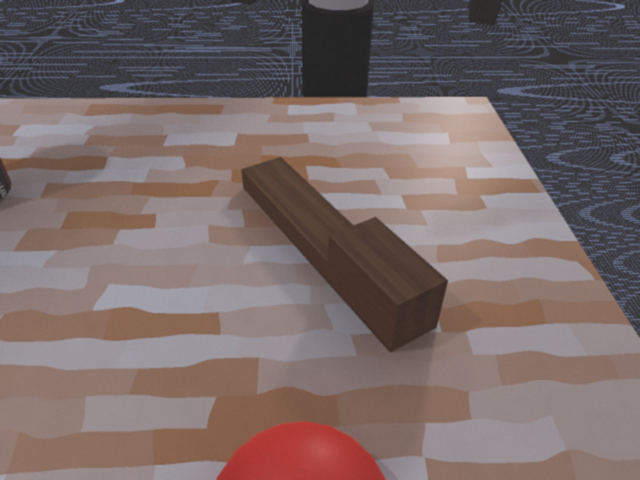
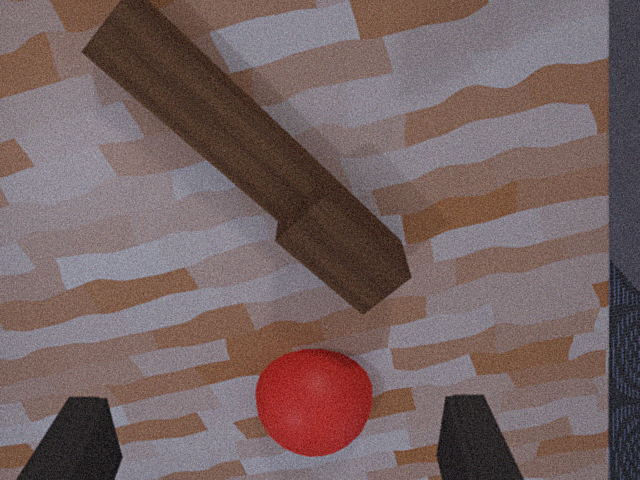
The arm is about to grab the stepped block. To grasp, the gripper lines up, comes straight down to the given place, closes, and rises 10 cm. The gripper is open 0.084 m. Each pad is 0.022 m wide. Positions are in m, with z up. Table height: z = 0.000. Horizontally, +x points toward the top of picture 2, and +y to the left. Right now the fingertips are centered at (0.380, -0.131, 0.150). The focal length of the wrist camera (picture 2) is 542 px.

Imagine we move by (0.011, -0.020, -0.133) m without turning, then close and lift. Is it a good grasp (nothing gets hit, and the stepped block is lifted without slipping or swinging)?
No.
